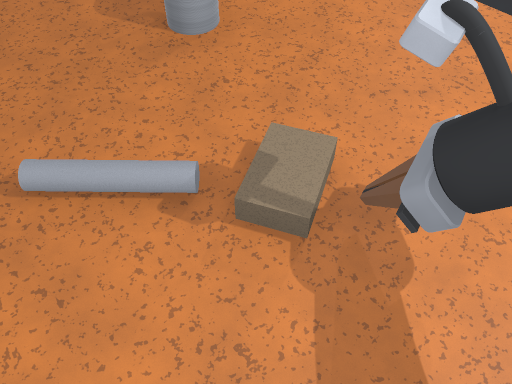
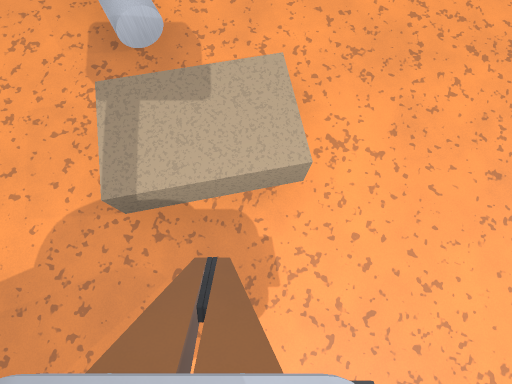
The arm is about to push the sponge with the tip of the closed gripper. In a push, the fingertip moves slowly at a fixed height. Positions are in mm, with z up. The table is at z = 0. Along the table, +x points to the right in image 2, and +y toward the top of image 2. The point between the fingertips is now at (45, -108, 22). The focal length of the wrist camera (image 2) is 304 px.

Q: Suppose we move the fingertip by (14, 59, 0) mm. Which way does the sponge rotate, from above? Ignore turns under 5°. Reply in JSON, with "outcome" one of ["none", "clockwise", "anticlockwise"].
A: {"outcome": "anticlockwise"}

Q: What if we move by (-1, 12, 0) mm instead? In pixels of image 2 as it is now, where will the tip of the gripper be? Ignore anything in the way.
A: (212, 239)
